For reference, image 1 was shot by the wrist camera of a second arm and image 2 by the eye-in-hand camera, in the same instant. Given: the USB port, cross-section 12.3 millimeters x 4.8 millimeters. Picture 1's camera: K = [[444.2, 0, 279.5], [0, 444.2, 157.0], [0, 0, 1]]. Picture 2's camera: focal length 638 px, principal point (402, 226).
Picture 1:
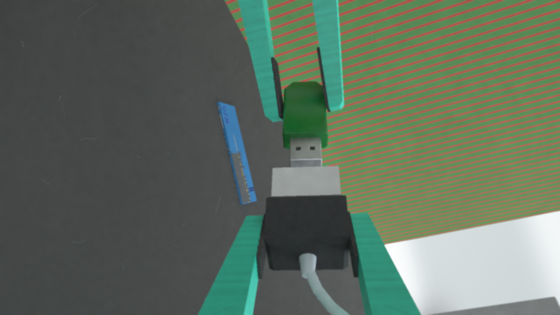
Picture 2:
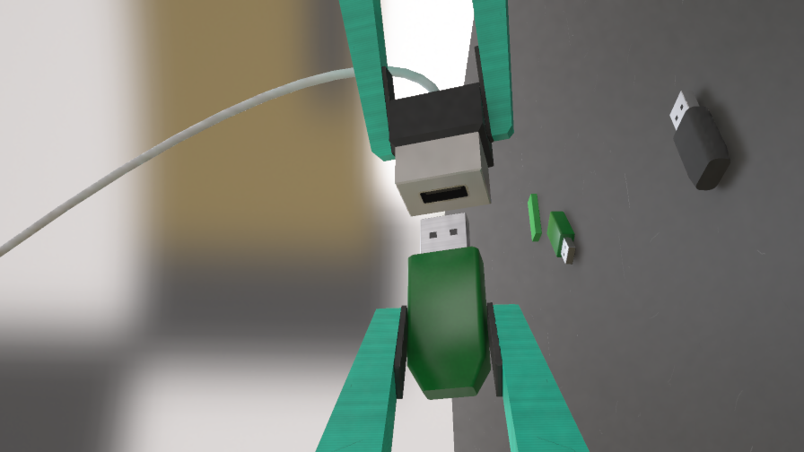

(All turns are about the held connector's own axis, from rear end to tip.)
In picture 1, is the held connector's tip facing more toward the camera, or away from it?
toward

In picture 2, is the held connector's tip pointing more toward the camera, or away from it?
away

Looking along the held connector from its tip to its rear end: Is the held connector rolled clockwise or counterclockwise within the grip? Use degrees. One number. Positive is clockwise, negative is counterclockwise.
11
